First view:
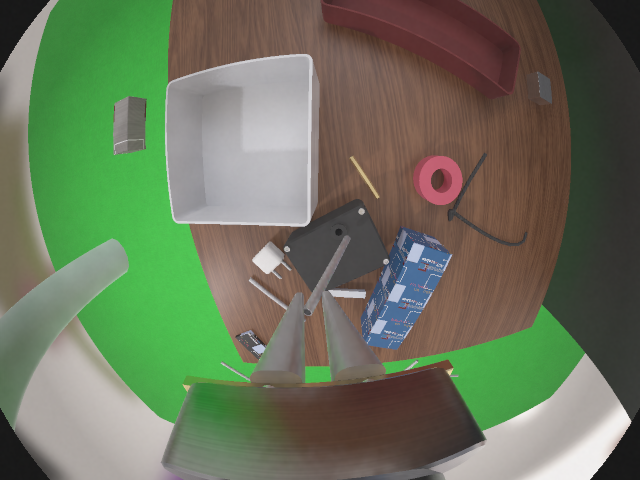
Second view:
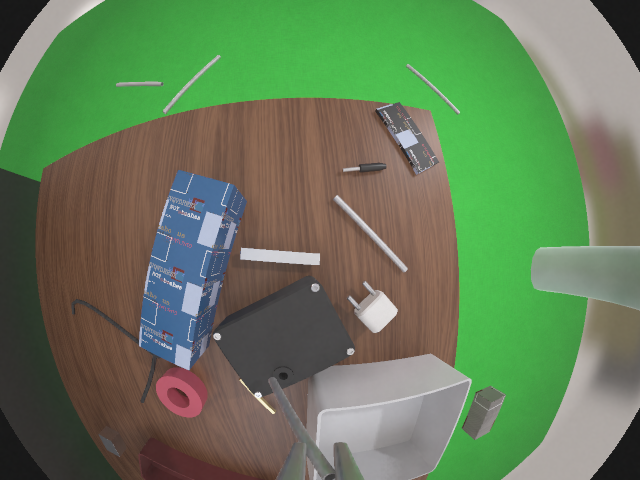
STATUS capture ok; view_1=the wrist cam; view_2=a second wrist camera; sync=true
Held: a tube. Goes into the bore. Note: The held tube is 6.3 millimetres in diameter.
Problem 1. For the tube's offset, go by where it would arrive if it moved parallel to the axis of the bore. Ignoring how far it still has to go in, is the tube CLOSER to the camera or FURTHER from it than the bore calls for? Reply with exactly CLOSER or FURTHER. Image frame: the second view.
CLOSER

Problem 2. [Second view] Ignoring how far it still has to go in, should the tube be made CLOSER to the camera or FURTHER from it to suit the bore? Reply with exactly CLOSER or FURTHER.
FURTHER

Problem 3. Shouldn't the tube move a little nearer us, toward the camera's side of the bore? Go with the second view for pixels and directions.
No

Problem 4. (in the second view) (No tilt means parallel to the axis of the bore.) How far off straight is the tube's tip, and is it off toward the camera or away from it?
7°, away from the camera

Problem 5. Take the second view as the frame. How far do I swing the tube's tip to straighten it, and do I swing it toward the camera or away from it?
7°, toward the camera

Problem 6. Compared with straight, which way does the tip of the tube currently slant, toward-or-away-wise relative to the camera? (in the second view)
Away from the camera

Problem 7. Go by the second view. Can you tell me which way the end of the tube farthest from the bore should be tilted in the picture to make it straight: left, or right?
Left

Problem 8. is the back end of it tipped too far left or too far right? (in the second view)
right

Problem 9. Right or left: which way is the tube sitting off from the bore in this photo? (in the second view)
left

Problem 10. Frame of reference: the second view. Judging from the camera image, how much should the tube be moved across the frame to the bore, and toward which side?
8.2 mm toward the right
